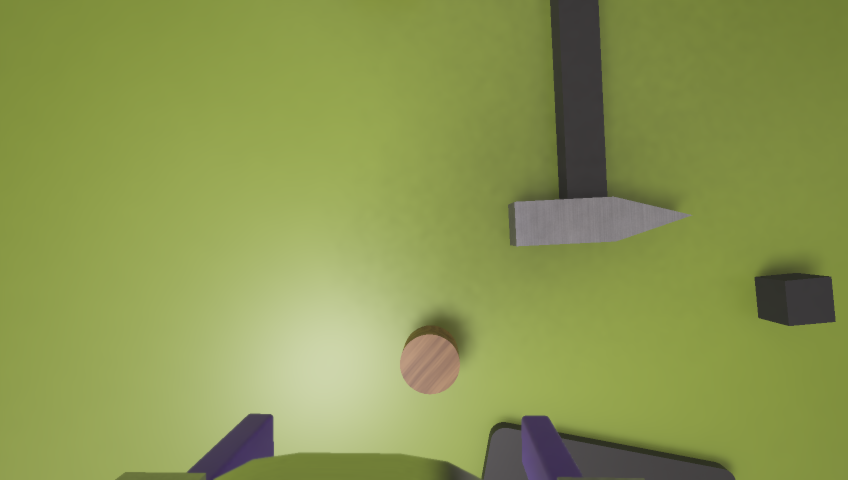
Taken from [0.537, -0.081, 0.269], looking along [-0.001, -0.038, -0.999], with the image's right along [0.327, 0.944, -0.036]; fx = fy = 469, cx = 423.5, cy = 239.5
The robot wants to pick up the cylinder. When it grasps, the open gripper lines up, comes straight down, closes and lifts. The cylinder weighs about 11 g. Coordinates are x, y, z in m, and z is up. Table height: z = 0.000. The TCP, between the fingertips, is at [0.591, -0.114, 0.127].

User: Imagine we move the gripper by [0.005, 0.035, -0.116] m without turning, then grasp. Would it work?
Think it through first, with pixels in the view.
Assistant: Open fingertips: [411, 335] and [548, 335]
Their height above the table: 0.011 m
Way in: a finger hits the cylinder at [402, 352].
Answer: No

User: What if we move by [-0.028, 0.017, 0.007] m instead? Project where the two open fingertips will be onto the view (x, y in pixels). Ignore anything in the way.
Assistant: [290, 335] and [551, 335]

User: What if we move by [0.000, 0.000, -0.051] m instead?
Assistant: [318, 383] and [499, 384]

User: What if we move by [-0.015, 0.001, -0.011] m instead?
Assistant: [275, 378] and [503, 379]

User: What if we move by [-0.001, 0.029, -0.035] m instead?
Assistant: [377, 370] and [576, 371]

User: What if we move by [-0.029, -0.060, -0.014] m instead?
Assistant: [96, 392] and [314, 394]

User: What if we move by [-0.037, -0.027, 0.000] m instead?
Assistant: [155, 348] and [397, 348]
